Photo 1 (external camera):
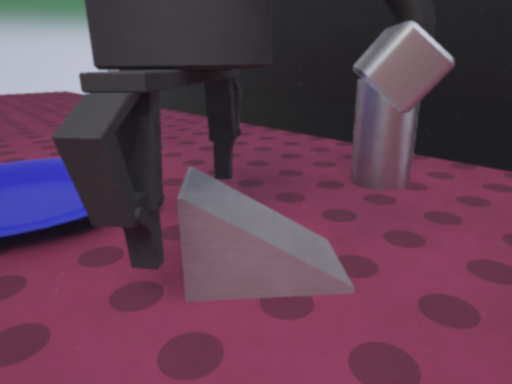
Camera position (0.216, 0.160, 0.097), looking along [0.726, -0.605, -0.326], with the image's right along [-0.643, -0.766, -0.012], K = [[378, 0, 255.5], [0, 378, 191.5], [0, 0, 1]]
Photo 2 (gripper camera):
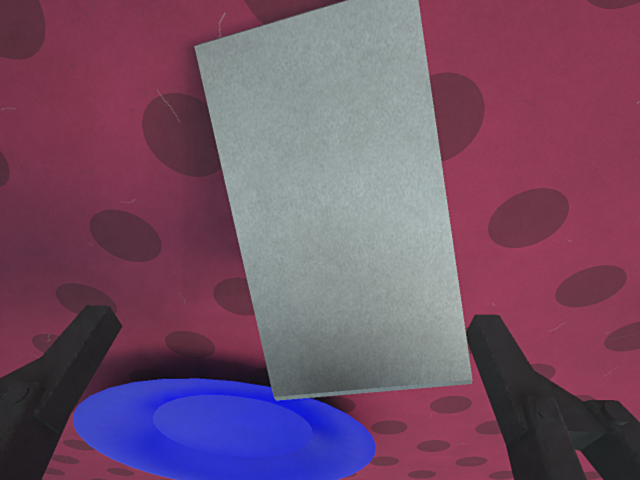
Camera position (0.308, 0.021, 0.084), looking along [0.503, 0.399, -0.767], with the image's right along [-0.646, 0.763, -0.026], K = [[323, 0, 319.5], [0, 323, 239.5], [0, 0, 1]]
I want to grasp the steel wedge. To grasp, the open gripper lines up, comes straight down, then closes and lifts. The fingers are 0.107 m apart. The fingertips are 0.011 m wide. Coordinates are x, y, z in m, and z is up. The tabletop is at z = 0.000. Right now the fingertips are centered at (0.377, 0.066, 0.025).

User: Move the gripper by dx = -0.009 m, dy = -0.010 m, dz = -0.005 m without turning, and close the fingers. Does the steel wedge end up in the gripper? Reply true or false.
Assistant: true

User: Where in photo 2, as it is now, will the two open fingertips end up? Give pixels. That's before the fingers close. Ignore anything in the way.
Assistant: (100, 273) and (471, 281)

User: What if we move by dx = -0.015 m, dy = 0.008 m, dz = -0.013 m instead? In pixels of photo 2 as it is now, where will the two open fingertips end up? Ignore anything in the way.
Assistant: (176, 272) and (511, 280)

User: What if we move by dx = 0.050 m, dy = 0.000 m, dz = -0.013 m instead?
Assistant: (92, 346) and (351, 353)
